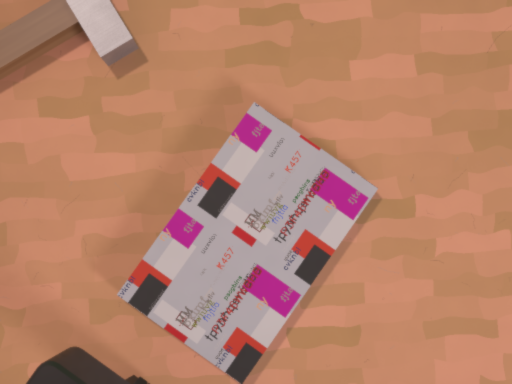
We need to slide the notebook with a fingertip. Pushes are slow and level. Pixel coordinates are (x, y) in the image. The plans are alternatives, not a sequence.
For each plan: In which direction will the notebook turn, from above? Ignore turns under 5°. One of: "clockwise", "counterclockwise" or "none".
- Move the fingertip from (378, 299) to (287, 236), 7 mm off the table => counterclockwise
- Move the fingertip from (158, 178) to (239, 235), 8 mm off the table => none
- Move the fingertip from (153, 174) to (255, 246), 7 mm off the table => none
